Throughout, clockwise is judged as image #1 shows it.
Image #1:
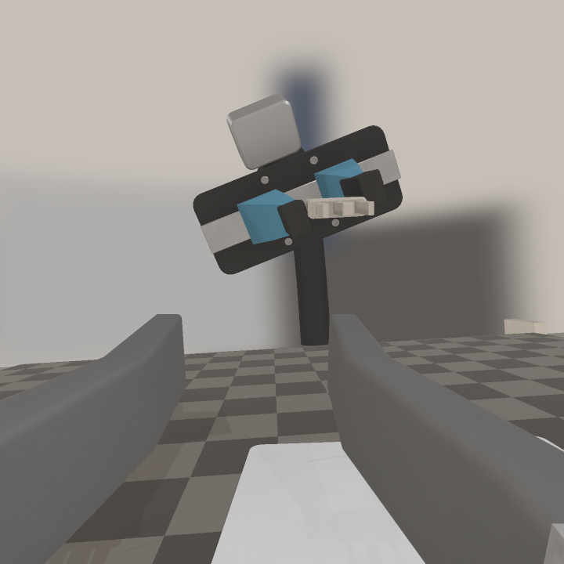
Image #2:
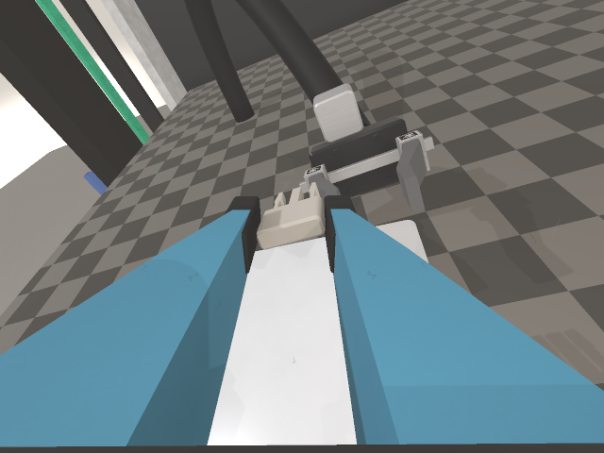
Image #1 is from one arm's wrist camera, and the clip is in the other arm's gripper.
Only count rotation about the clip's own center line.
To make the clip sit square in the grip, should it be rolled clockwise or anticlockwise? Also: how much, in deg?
anticlockwise, 18°

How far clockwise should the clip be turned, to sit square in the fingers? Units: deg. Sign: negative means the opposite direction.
-18
